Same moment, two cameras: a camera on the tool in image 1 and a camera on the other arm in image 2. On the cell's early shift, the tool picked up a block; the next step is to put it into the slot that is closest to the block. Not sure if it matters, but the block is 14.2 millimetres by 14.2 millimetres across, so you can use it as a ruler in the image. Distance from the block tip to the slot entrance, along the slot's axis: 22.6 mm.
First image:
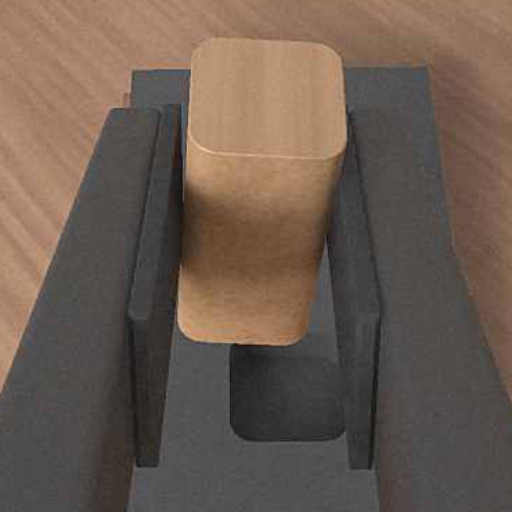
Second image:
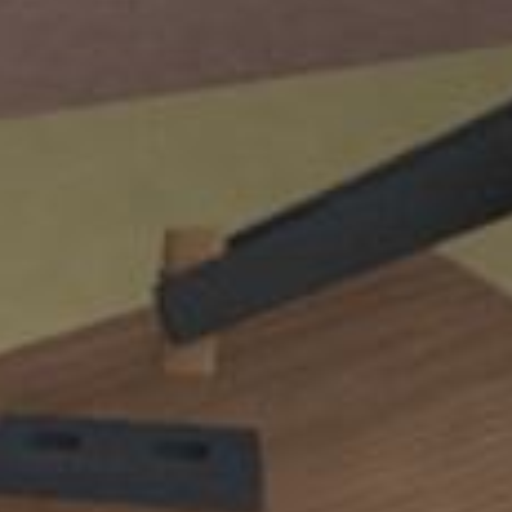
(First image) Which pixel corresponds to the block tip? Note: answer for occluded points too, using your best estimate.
(242, 287)
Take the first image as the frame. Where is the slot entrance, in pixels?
(288, 385)
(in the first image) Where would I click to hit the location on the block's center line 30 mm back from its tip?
(265, 113)
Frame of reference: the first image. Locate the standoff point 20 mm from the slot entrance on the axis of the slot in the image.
(292, 305)
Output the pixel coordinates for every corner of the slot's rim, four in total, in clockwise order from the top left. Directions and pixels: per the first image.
(229, 332), (343, 331), (350, 441), (229, 442)
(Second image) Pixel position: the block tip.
(185, 368)
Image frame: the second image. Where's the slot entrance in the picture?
(180, 449)
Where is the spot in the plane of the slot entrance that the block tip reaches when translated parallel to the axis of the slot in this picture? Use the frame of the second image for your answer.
(176, 456)
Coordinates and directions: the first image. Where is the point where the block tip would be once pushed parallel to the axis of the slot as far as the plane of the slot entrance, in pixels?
(243, 379)
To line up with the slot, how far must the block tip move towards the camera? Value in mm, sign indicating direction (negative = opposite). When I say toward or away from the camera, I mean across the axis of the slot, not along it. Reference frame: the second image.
-5.5
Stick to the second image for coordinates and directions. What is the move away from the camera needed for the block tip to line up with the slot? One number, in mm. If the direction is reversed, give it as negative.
+5.5
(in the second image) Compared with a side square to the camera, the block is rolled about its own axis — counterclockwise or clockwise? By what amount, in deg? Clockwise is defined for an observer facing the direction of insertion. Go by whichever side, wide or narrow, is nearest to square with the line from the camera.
Hard to tell from this view: probably between 32 degrees clockwise and 5 degrees counterclockwise. A closer look or another angle would help.
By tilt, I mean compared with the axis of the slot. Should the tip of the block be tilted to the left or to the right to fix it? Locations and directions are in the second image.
The tip should be tilted to the left.
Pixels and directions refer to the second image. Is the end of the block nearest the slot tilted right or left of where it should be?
right
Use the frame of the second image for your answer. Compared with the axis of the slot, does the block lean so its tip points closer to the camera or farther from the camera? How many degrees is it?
closer, 4 degrees
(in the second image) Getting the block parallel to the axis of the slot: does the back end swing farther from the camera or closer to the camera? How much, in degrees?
closer, 4 degrees
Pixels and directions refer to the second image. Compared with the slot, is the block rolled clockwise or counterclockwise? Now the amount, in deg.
clockwise, 1 degree
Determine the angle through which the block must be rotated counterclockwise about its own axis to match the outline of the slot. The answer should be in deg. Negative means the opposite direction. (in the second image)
+1
